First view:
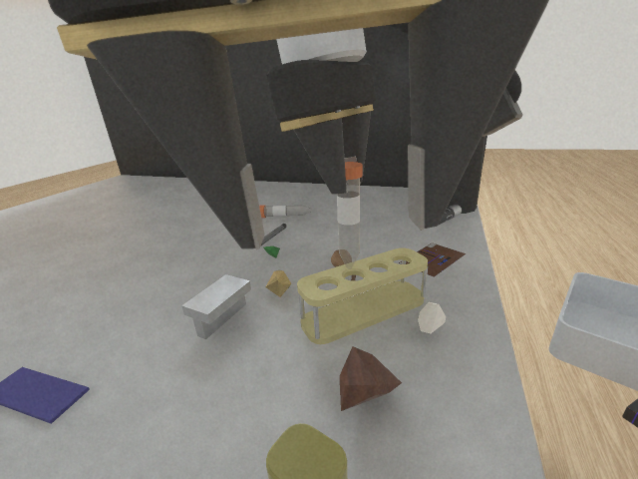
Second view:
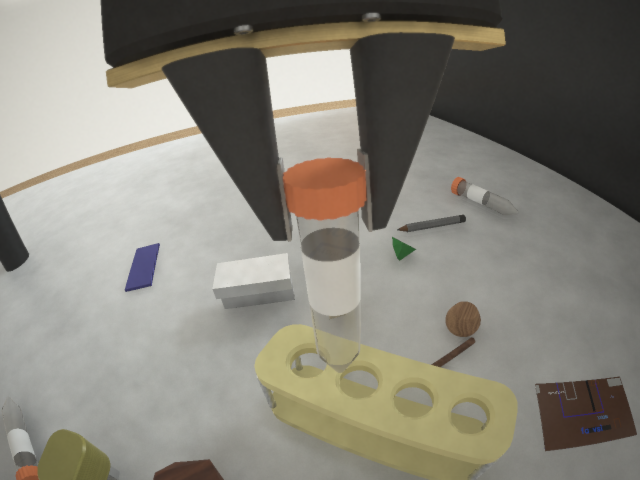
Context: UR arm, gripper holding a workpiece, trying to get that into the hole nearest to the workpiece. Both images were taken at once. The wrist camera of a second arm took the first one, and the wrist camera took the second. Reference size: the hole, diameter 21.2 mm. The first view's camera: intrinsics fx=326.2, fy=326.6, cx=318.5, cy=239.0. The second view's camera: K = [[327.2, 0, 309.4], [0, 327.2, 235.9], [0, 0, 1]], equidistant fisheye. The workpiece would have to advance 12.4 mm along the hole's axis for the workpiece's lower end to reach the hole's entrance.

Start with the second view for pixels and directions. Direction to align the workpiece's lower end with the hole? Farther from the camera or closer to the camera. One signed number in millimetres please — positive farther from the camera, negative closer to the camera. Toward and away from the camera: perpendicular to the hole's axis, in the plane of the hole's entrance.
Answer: 1
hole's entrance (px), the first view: (353,274)
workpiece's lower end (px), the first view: (349,268)
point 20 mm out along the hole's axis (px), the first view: (353,257)
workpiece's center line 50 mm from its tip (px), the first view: (348,221)
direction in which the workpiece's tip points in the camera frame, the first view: [0.05, 0.90, 0.43]
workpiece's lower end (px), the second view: (340,368)
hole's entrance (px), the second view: (359,379)
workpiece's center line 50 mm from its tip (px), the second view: (334,298)
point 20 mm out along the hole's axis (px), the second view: (359,358)
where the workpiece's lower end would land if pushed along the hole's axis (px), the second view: (340,381)
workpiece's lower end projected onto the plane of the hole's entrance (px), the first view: (349,278)
